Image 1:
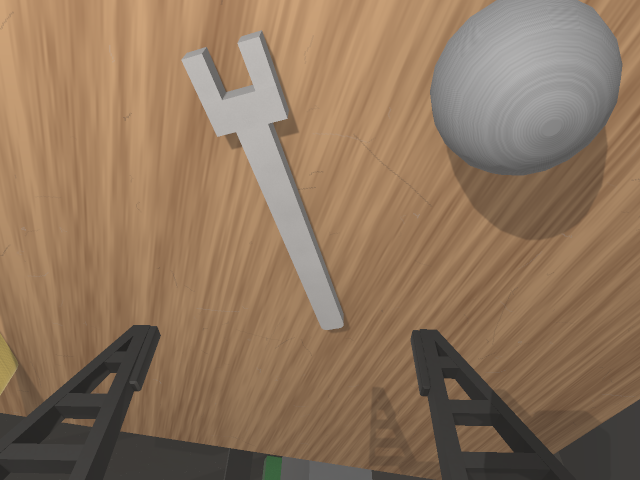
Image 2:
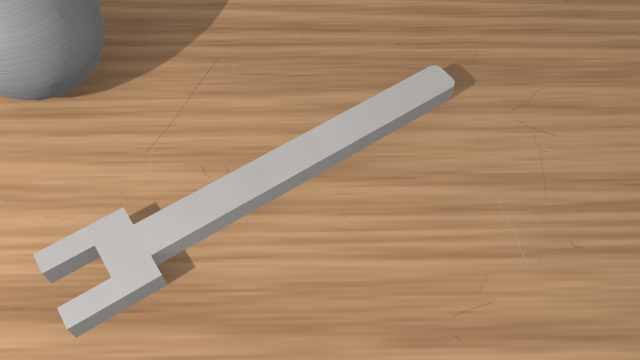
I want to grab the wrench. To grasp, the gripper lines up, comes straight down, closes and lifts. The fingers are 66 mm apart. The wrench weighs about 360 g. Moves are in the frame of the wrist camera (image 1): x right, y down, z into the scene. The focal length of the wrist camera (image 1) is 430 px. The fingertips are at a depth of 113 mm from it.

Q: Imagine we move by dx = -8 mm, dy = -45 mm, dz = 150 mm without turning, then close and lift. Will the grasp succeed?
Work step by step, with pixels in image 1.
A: Open fingertips: [237, 204] and [345, 206]
Their height above the table: 6 mm
Way in: clear.
The fingers overlap it by 4 mm from their tips.
Width at the pads: 18 mm
Once gripped, the pads press on it about 15° from head-on.
Weight: about 360 g
Center of mass: [286, 206], 1 mm horizontally from the middle of where it's gripped
The pads can hold that.
Answer: Yes.

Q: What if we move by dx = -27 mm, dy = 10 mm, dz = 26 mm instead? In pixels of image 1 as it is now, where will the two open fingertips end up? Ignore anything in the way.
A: [106, 343] and [310, 346]

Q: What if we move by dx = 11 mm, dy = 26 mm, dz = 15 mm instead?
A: [216, 405] and [438, 409]

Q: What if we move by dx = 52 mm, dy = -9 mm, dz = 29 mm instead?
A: [350, 286] and [551, 289]

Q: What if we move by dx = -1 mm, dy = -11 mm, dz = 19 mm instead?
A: [180, 281] and [395, 284]

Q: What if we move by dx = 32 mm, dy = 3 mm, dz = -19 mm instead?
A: [274, 360] and [577, 365]

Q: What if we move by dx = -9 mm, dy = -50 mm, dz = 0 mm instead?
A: [124, 139] and [375, 141]

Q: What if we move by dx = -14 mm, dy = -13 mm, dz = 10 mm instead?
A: [125, 277] and [355, 280]
